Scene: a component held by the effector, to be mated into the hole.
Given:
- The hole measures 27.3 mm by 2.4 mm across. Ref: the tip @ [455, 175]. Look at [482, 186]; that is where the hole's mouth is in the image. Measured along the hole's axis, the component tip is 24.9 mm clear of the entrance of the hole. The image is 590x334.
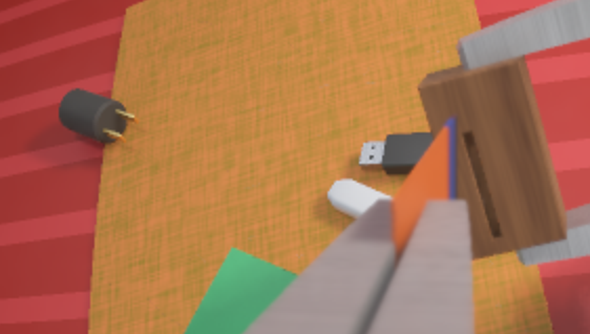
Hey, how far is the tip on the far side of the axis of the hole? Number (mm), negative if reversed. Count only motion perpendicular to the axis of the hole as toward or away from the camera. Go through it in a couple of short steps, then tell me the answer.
Tip at [455, 175], hole at [482, 186]
Gap along the axis ≈ 24.9 mm
Pushed straight in, it lands at [468, 142]
Its miss has a component of 37.9 px nearer to the camera
Scale that way ≈ 4.02 px/mm
Offset = 37.9 / 4.02 = 9.4 mm
=> -9.4
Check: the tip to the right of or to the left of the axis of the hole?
Left
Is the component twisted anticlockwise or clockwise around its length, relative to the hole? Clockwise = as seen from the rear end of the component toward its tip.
Clockwise
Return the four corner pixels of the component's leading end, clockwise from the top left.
[453, 114], [458, 114], [458, 234], [453, 234]
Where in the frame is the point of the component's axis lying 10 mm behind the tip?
[446, 192]
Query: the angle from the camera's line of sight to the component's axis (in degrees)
21
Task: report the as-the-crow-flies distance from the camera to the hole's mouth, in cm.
18.9 cm
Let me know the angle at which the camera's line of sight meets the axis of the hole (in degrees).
20
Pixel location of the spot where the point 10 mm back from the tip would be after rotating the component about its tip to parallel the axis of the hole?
[449, 192]
